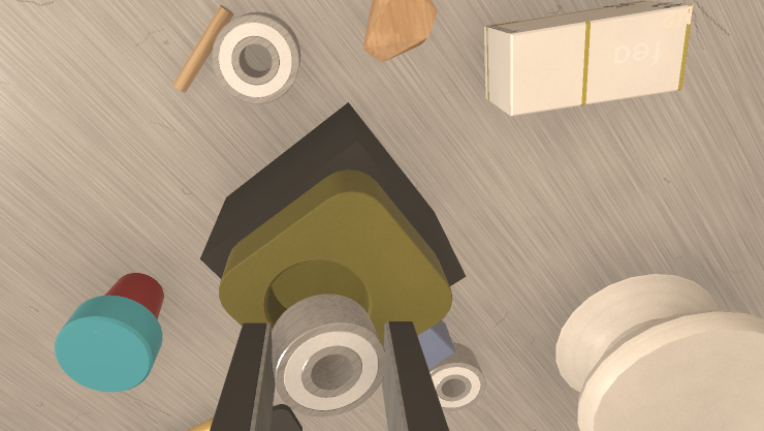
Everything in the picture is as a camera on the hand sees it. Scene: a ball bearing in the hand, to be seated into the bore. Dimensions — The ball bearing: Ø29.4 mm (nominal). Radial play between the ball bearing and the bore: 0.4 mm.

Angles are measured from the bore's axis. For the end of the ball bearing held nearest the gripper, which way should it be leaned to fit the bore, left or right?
left

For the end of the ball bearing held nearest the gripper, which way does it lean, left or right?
right

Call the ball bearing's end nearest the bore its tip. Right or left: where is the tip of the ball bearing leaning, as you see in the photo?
left

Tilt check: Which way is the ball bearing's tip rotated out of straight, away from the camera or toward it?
The tip is rotated 3° away from the camera.

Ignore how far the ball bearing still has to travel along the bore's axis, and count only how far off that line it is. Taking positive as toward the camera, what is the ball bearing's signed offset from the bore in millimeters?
-4.8 mm

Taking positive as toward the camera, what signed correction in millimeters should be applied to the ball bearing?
+4.8 mm

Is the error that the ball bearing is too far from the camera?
Yes

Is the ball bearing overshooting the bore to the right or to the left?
right

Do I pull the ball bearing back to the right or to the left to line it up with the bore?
left

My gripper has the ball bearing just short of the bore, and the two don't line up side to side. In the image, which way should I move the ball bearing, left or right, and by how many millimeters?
Left, 1.1 mm
